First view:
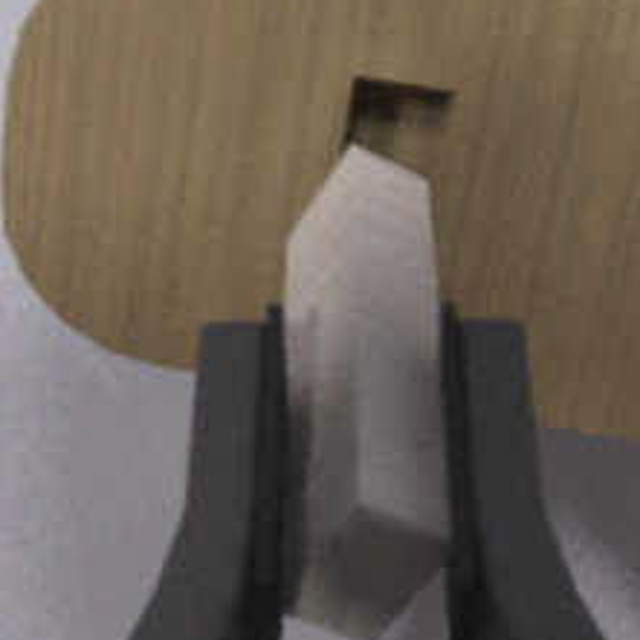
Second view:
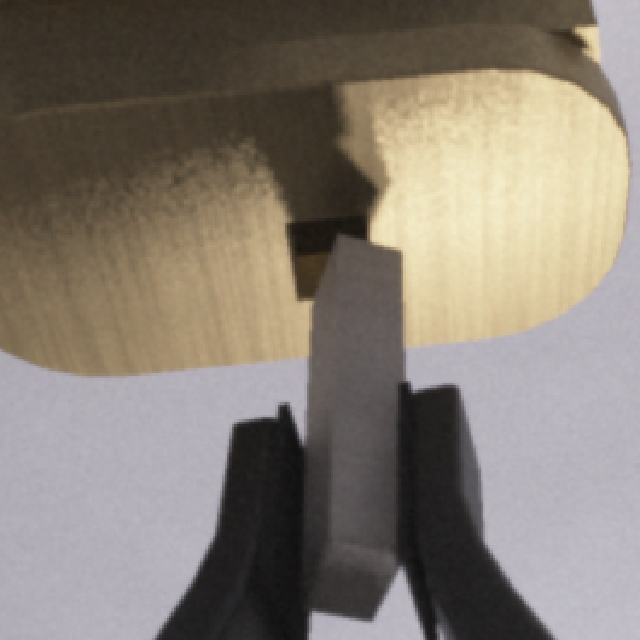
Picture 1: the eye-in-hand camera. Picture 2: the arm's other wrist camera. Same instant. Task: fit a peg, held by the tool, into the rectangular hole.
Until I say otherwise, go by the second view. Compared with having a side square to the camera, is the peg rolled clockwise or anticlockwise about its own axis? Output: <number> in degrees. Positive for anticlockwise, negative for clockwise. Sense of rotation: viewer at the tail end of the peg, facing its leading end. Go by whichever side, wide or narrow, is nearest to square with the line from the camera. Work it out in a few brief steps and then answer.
Across its leading end, its midline runs from (328, 270) to (383, 283)
Square to the camera, that would run from (327, 276) to (384, 277)
So it's rolled about 16° clockwise
So: -16
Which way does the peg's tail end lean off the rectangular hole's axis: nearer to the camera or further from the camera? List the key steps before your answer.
If it were straight, the peg would be seen about 47° from end-on
It's seen about 39° from end-on
Its tail end leans 47 - 39 = 8° nearer to the camera, so its leading end points further from the camera
So: Nearer
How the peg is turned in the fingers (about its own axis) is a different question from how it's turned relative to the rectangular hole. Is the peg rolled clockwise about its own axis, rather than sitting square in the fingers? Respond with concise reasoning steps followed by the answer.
Across its leading end, its midline runs from (328, 270) to (383, 283)
Square in the fingers, that would run from (328, 282) to (383, 271)
So it's rolled about 31° clockwise
So: Yes
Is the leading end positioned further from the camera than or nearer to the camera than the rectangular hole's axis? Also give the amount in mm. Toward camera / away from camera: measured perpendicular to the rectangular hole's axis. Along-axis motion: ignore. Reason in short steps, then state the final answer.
The second view: leading end at (355, 277), rectangular hole at (331, 259)
The first view: leading end at (356, 207), rectangular hole at (393, 152)
Let g be the gap along the axis, d the offset away from the second view's camera, and s the offset to the right in the second view
s ≈ 2.6 mm
In the second view it looks 2.2 mm out along the axis: 0.72 g + 0.69 d - 0.01 s = 2.2
In the first view it looks 4.9 mm out along the axis: 0.4 g - 0.91 d - 0.13 s = 4.9
Solving: g = 6.1 mm, d = -3.1 mm
So: 3.1 mm nearer
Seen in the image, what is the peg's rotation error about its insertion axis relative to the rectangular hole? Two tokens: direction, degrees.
clockwise 21
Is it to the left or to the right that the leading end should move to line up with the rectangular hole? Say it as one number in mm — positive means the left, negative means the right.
2.6
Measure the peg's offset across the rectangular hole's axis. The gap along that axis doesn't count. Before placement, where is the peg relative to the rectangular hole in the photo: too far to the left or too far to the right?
It's too far to the right.
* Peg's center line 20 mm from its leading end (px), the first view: (360, 353)
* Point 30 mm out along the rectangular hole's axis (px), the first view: (386, 317)
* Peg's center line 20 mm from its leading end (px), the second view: (354, 400)
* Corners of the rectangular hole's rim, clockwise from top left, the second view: (287, 224), (366, 216), (373, 292), (298, 299)
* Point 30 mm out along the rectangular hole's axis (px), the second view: (350, 468)
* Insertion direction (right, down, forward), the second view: [-0.10, -0.79, 0.61]
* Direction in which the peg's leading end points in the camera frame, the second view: [-0.02, -0.70, 0.71]
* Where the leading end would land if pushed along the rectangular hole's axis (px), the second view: (352, 239)
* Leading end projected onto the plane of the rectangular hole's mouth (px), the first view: (358, 178)
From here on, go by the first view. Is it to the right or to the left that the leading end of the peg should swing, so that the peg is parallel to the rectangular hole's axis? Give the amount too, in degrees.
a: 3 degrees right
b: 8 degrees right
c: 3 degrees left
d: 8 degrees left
a
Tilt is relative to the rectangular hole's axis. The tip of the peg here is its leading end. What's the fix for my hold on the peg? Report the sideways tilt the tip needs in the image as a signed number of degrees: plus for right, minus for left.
3°
